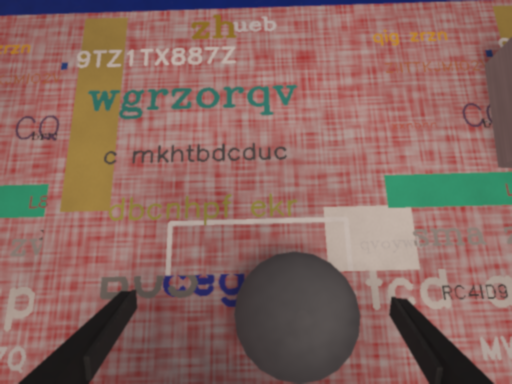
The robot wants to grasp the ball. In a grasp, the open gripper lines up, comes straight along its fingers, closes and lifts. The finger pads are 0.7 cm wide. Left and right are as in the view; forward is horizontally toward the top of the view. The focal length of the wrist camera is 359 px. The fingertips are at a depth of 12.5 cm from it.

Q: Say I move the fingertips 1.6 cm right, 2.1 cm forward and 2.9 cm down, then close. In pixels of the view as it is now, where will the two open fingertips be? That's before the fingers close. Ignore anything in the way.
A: (198, 248) and (398, 253)

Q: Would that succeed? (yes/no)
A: no
